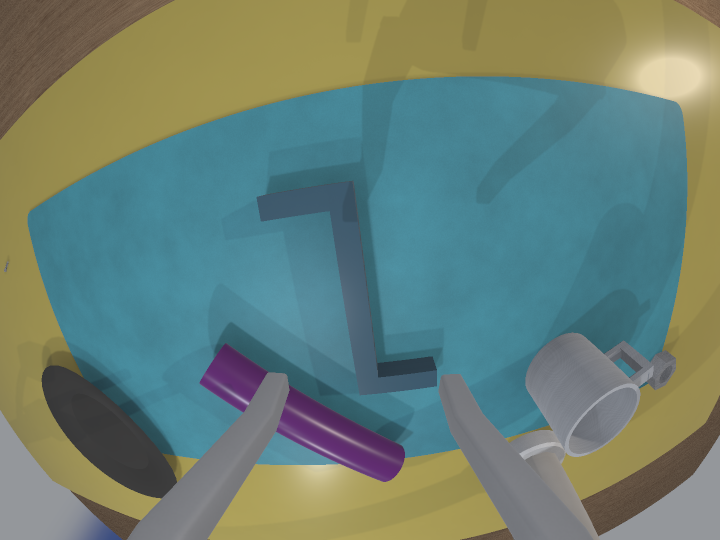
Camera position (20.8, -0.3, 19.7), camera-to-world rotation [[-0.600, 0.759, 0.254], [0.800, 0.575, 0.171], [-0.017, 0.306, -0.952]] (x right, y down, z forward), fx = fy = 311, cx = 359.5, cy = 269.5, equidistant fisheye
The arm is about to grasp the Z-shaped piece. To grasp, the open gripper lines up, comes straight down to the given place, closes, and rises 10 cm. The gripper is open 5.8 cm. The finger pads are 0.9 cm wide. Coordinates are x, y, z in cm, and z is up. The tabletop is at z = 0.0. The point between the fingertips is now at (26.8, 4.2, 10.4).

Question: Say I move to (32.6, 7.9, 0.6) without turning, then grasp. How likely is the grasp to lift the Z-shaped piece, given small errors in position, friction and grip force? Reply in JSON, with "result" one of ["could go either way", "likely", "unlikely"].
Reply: {"result": "unlikely"}
